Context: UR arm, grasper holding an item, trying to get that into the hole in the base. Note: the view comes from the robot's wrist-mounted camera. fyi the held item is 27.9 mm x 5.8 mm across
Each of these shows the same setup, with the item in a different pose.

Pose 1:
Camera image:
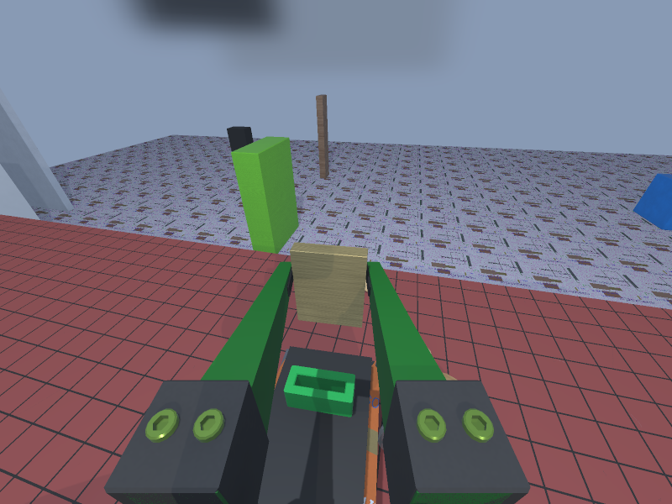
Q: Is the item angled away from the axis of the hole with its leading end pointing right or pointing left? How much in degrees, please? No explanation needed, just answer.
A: 1 degree left
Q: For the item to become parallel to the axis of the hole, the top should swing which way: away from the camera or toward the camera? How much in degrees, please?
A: 0 degrees
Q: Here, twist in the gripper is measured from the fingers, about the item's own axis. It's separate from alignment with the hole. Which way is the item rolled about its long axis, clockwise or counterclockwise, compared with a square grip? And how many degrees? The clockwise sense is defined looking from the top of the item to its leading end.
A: 8 degrees clockwise
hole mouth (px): (320, 382)

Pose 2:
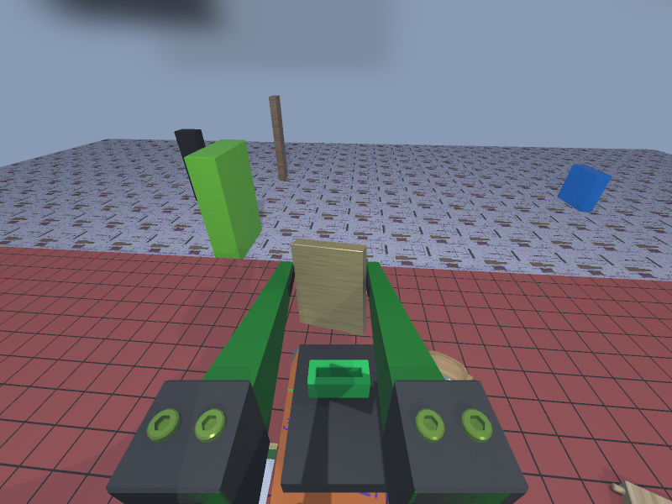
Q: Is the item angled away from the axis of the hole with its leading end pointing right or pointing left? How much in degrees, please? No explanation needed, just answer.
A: 2 degrees right
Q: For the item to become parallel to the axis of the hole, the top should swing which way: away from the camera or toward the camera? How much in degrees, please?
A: 10 degrees toward
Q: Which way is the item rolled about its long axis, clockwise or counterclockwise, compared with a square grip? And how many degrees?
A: 20 degrees clockwise
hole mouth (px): (338, 371)

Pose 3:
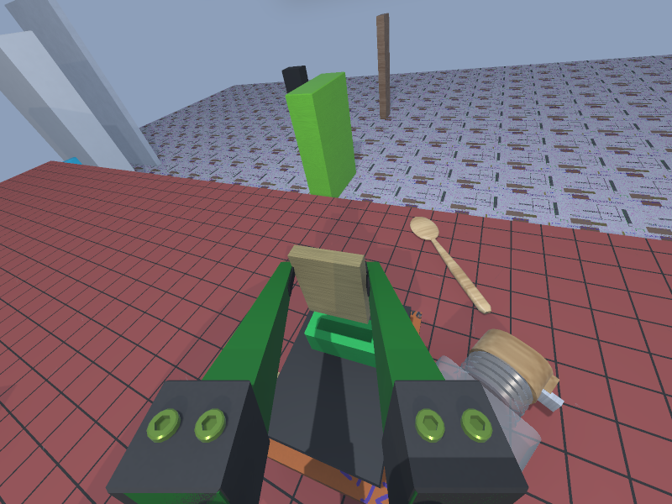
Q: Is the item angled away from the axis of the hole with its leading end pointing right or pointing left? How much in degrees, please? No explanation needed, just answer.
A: 0 degrees
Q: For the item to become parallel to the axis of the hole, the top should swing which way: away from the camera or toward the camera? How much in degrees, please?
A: 0 degrees
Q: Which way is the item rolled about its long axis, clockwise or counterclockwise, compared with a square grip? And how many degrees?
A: 20 degrees clockwise
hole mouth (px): (344, 329)

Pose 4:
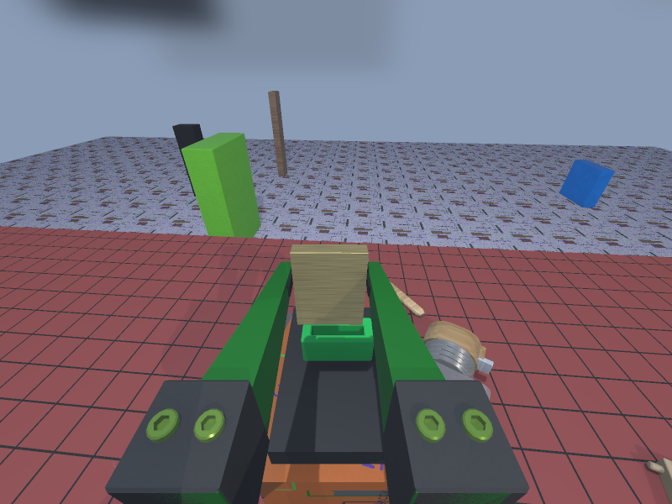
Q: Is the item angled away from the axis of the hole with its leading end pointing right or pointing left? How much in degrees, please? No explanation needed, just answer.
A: 0 degrees
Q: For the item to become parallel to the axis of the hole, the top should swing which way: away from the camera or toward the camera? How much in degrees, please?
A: 1 degree toward
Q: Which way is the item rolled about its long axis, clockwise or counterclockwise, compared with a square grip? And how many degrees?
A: 0 degrees
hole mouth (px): (337, 329)

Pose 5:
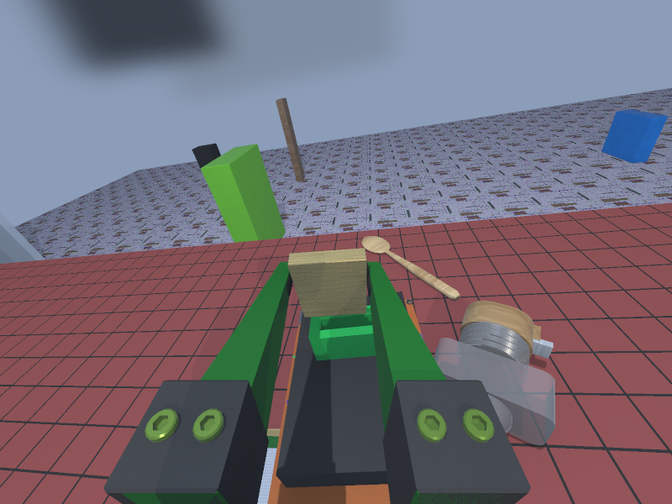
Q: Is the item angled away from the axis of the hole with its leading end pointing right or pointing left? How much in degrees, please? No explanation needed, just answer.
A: 3 degrees left
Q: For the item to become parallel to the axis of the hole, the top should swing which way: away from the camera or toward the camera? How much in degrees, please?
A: 13 degrees away
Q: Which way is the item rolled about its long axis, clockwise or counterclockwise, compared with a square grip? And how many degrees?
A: 2 degrees counterclockwise
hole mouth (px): (350, 320)
